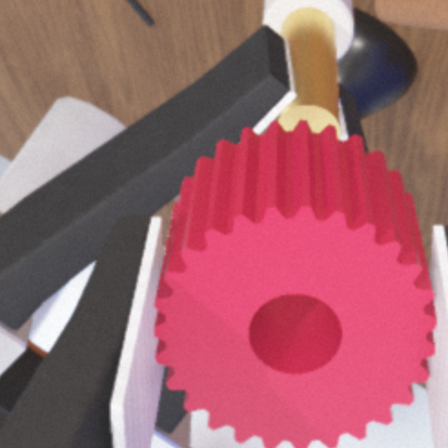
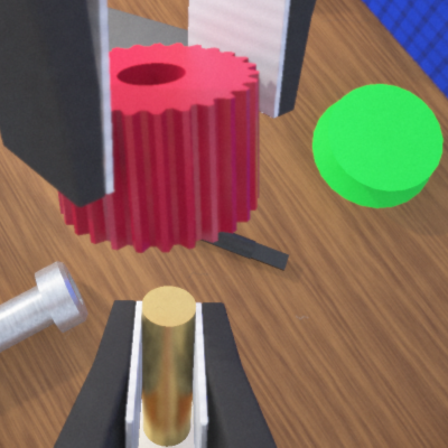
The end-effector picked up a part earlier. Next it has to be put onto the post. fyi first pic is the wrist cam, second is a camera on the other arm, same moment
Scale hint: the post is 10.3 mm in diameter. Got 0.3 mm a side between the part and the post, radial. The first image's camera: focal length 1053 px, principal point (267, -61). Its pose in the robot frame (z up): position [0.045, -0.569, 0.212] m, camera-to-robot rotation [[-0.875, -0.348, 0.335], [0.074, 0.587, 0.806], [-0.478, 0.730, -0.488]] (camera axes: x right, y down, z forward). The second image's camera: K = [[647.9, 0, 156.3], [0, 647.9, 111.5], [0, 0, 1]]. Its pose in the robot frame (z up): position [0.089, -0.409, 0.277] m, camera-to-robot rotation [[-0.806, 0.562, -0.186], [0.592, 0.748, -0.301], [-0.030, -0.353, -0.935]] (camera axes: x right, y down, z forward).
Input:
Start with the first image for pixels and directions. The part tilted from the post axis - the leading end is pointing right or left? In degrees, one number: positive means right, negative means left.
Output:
-1.1
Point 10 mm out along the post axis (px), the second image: (169, 264)
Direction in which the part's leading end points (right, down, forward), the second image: [0.06, 0.92, 0.38]
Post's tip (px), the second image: (168, 305)
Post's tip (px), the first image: (307, 133)
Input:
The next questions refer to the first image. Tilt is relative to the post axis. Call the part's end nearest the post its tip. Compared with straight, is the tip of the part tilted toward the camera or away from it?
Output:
The tip is tilted 6.9° away from the camera.
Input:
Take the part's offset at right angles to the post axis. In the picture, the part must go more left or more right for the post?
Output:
More right
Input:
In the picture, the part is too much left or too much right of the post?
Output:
Too much left
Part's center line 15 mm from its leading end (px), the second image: (153, 113)
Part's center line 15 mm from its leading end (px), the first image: (294, 298)
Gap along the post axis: 25.4 mm
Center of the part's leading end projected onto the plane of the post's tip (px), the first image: (296, 127)
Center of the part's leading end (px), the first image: (294, 231)
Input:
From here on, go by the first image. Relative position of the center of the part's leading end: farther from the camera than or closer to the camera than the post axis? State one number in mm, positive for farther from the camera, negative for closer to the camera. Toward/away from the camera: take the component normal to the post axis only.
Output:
-1.0
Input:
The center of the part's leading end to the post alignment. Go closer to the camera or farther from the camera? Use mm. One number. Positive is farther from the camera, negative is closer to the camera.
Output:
1.0
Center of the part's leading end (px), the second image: (159, 195)
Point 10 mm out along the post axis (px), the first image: (307, 170)
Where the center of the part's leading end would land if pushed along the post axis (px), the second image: (158, 306)
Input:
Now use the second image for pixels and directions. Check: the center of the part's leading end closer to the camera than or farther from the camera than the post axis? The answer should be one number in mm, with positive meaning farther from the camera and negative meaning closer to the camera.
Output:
-0.4
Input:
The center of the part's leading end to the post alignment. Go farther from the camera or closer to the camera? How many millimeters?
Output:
0.4 mm farther
